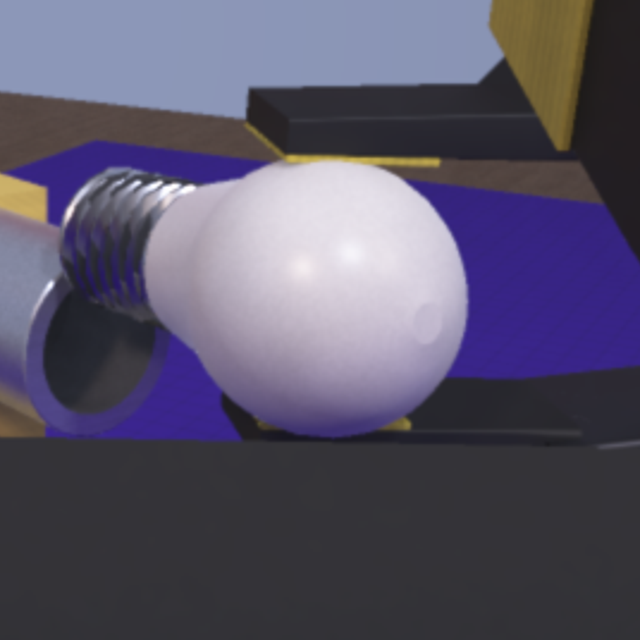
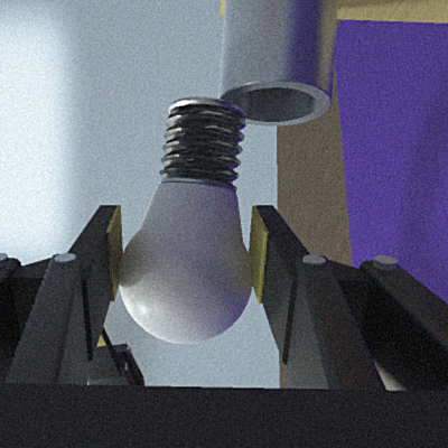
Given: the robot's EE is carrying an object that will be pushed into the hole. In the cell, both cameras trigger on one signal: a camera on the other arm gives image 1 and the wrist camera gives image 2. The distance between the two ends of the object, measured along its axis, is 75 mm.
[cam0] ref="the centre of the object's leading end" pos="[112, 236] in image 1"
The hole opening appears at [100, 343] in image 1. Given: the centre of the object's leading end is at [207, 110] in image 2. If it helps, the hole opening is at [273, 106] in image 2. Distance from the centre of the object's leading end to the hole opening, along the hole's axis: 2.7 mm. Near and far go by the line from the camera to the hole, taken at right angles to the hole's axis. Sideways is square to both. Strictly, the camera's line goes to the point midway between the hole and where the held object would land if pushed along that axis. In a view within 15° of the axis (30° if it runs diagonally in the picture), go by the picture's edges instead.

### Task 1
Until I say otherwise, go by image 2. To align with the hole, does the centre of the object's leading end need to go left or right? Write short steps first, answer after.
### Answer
Leading end at [207, 110], hole at [273, 106]
Gap along the axis ≈ 2.7 mm
Pushed straight in, it lands at [207, 102]
Its miss has a component of 65.4 px left
Scale that way ≈ 3.17 px/mm
Offset = 65.4 / 3.17 = 20.6 mm
So: right
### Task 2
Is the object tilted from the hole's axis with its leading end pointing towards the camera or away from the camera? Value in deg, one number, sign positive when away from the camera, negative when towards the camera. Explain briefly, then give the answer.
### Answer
If it were straight, the object would be seen about 68° from end-on
It's seen about 71° from end-on
Its tail end leans 71 - 68 = 3° away from the camera, so its leading end points towards the camera
So: -3
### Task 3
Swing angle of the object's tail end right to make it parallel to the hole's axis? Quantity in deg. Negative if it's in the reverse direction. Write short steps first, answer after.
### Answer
Leading end at [207, 110]
50 mm back along its center line: [186, 266]
If it were straight, that would be at [195, 266]
The difference has a component of 9.7 px left
At about 3.15 px/mm, that's 9.7 / 3.15 = 3.1 mm
Its tail end leans asin(3.1 / 50) = 4° that way, so its leading end points right
So: 4
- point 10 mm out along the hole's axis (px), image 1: [136, 358]
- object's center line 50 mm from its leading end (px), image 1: [306, 289]
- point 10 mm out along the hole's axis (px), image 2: [271, 137]
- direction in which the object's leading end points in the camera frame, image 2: [0.13, -0.99, 0.00]
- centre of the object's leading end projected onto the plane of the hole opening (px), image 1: [103, 233]
